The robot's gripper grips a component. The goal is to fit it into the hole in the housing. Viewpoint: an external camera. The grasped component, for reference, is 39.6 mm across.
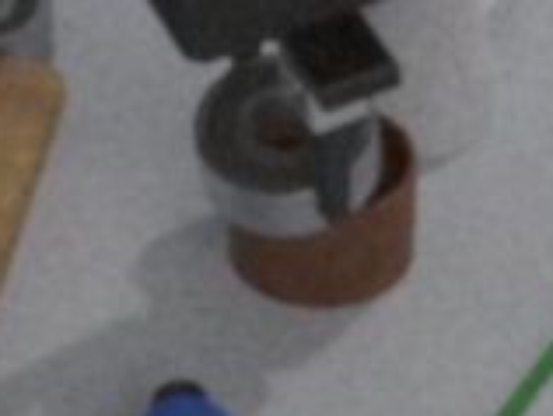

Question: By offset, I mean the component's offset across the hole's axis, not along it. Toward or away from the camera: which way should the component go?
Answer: Away from the camera
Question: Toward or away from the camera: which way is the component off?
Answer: Toward the camera
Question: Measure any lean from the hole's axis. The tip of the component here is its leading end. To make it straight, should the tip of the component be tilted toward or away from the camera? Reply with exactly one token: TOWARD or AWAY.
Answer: TOWARD
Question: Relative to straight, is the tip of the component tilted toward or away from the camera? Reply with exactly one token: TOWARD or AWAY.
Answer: AWAY
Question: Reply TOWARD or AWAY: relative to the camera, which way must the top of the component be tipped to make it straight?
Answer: AWAY
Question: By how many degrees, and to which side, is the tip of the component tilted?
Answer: 5° to the right
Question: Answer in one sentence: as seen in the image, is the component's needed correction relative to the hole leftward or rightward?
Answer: Its needed correction is rightward.
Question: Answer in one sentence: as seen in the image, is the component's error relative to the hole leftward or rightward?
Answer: Its error is leftward.
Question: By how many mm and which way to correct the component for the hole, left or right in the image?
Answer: 7.0 mm right
